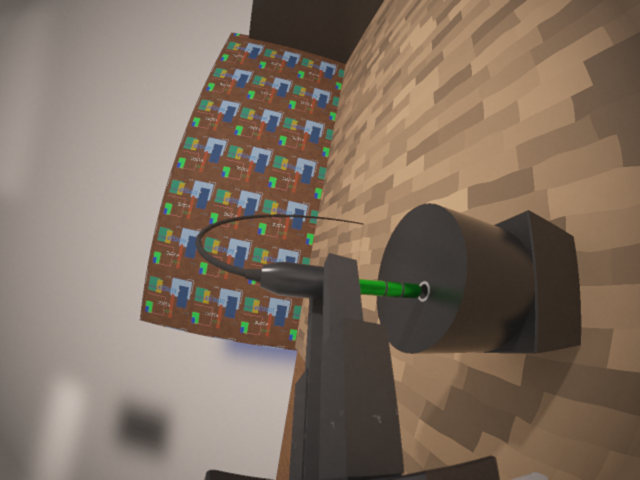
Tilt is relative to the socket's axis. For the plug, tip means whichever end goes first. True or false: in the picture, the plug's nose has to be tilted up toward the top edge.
False
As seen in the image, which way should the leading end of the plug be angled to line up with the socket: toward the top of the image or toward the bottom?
bottom
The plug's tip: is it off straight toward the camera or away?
Toward, by 4.3°.
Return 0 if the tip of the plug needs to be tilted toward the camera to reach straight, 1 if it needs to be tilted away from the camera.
1
